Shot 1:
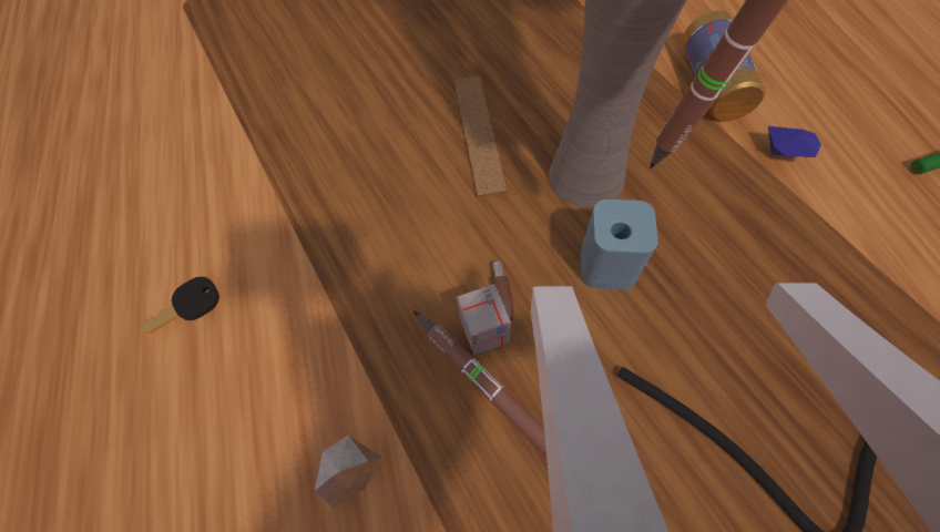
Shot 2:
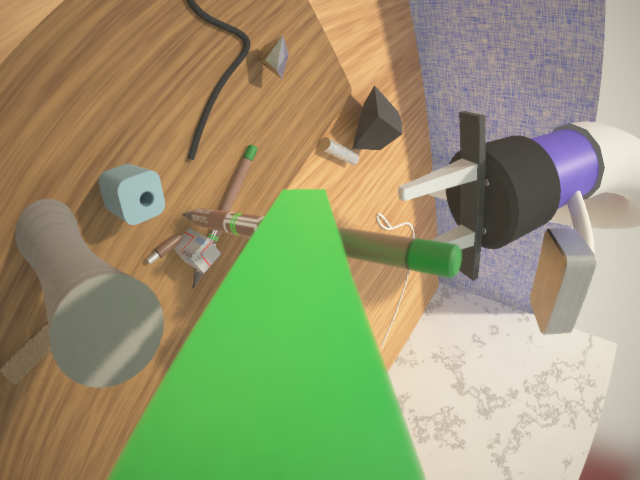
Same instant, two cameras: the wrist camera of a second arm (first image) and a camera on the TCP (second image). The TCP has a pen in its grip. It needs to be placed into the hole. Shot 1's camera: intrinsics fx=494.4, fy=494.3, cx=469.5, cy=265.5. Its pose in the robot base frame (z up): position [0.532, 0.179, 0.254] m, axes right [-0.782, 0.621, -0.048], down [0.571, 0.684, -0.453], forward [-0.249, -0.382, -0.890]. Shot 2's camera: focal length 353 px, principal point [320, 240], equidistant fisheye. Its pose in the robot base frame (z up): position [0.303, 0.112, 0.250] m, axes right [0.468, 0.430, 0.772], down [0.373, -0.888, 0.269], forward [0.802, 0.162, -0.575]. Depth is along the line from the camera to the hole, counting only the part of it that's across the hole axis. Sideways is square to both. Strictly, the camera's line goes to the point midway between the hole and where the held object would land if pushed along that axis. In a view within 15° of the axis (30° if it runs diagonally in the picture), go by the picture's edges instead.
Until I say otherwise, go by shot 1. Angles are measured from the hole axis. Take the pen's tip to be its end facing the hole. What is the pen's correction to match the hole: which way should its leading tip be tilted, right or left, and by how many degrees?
Right, 8 degrees
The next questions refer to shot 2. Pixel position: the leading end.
[183, 214]
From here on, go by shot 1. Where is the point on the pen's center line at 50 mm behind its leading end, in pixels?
[717, 71]
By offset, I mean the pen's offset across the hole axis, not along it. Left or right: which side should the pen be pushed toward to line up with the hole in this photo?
left
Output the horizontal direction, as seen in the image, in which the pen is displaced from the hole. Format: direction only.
right
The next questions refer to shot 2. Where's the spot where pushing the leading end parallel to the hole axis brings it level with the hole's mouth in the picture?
[146, 197]
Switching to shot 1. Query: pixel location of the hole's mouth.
[621, 229]
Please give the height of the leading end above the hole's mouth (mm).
48 mm
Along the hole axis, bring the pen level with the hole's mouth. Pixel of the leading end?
[623, 230]
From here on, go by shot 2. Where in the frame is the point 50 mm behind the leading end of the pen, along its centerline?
[242, 224]
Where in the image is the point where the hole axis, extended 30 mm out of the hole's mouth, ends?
[168, 209]
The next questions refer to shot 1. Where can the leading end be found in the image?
[650, 167]
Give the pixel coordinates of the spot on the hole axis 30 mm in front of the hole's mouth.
[636, 194]
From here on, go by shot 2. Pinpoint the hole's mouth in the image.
[146, 199]
